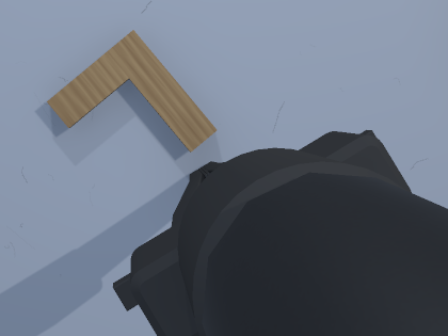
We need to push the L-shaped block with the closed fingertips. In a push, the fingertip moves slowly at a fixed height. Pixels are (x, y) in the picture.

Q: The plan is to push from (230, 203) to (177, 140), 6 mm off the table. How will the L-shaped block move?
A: It slides along with almost no turn.
